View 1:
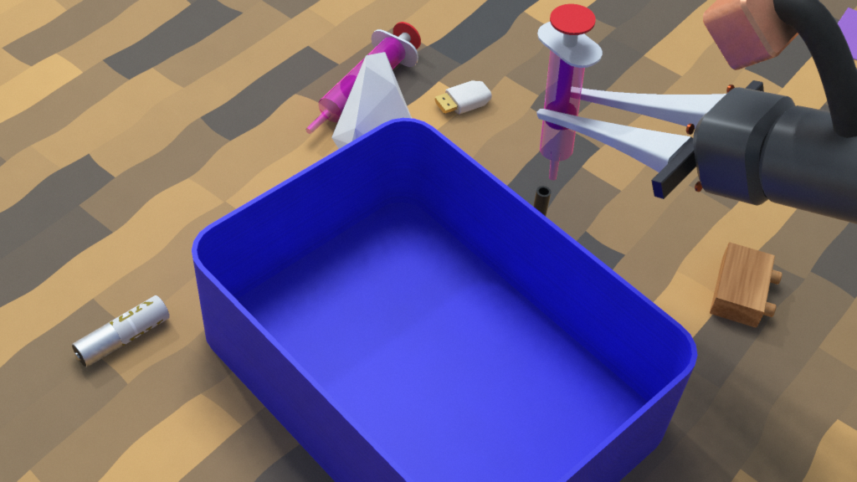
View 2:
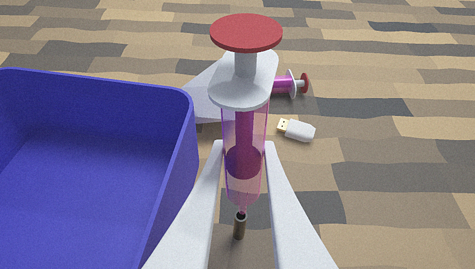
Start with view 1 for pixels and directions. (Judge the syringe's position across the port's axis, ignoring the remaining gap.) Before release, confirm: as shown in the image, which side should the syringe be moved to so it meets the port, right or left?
Left
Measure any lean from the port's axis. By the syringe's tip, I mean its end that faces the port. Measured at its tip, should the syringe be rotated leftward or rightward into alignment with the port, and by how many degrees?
Leftward, 3°
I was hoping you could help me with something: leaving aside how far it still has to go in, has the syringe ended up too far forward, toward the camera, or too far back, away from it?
forward
